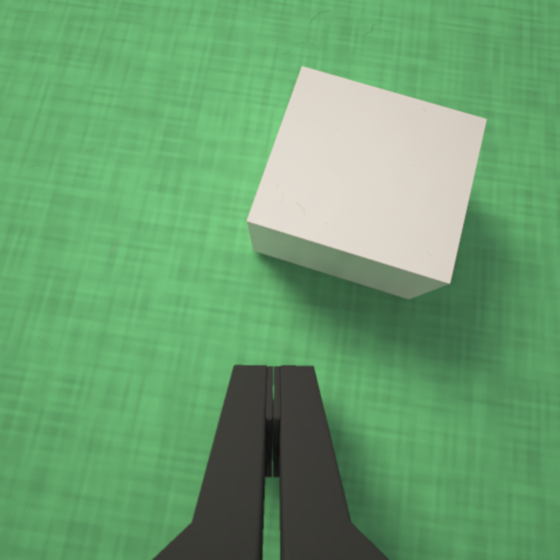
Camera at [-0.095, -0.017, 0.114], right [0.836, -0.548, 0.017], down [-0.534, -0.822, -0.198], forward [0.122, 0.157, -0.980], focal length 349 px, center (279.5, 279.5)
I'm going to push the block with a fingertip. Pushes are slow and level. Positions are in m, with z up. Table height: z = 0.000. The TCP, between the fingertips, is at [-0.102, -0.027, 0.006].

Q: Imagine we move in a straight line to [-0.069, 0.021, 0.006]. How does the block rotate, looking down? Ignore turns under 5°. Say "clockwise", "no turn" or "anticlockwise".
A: clockwise

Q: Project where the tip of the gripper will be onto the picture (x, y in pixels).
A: [276, 208]

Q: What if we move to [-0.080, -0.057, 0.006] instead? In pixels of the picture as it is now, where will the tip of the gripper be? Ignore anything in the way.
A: [394, 440]

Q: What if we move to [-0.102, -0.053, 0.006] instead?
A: [323, 472]
